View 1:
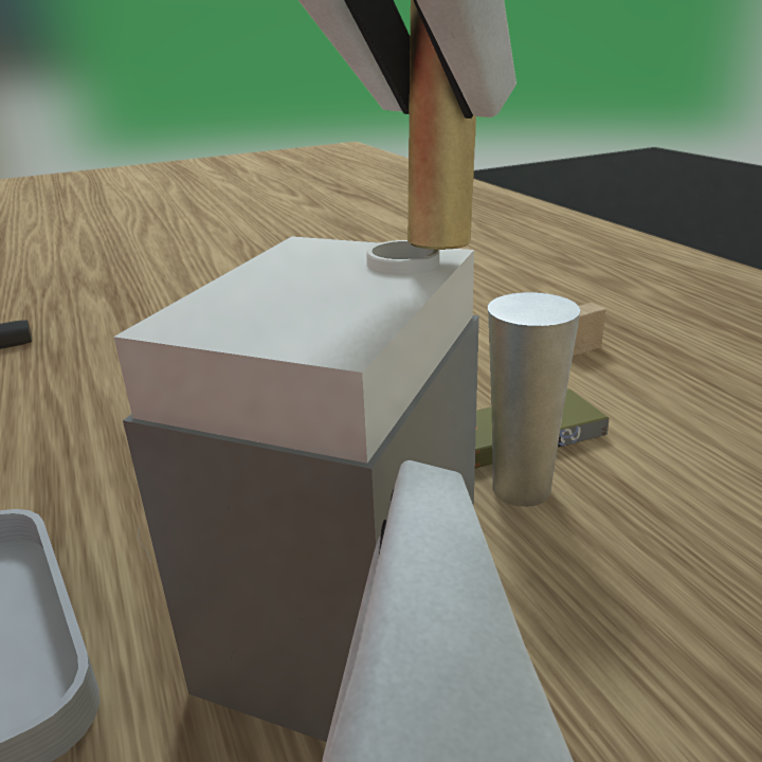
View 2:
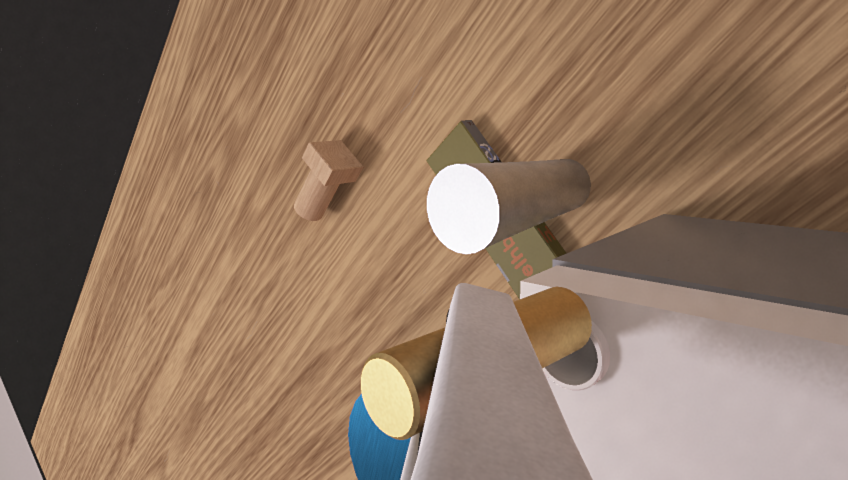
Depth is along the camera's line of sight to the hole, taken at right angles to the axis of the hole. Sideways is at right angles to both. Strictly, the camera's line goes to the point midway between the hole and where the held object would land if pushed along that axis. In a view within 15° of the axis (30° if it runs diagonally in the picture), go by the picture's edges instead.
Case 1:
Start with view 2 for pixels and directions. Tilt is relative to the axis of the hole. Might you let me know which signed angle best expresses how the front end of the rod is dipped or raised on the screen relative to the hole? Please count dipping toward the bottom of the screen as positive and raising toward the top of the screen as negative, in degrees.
+4°
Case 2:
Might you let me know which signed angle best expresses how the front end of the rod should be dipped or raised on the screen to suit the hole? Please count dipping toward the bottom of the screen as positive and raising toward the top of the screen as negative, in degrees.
-4°
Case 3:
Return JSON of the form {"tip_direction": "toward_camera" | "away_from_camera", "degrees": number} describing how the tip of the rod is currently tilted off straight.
{"tip_direction": "toward_camera", "degrees": 4}
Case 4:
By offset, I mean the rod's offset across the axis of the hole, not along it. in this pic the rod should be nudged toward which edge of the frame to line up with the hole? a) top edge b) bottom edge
b
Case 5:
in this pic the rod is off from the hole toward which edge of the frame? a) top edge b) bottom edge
a
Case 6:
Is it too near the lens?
Yes
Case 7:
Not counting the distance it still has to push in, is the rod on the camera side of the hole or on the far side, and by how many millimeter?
On the camera side, 6.5 mm.
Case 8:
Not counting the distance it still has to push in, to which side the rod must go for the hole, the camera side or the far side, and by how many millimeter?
To the far side, 6.5 mm.
